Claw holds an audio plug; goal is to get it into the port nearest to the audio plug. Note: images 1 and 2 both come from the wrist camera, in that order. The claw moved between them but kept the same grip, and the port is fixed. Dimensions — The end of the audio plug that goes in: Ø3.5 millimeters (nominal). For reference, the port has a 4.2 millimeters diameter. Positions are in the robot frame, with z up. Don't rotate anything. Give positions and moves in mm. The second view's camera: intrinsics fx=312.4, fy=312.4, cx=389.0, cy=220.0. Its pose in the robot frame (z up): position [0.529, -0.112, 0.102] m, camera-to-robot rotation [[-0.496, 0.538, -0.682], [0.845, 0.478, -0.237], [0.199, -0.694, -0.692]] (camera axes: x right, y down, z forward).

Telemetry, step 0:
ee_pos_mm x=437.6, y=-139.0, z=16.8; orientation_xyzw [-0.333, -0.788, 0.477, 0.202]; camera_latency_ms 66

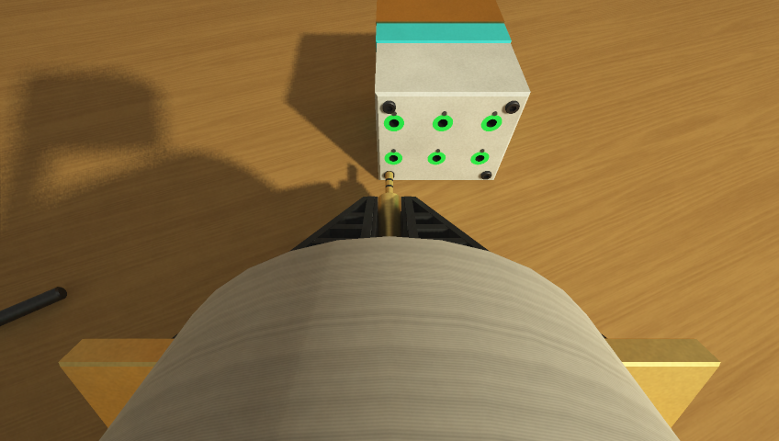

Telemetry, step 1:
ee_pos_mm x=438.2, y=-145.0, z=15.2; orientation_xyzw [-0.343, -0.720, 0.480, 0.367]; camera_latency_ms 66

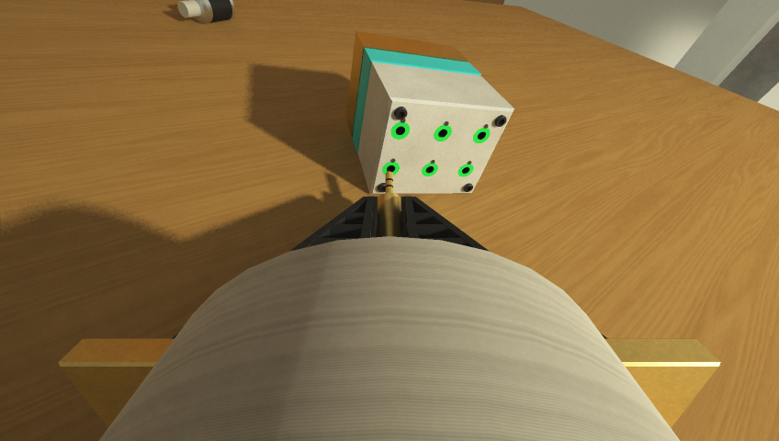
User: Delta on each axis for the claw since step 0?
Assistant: x=0.6, y=-6.0, z=-1.6
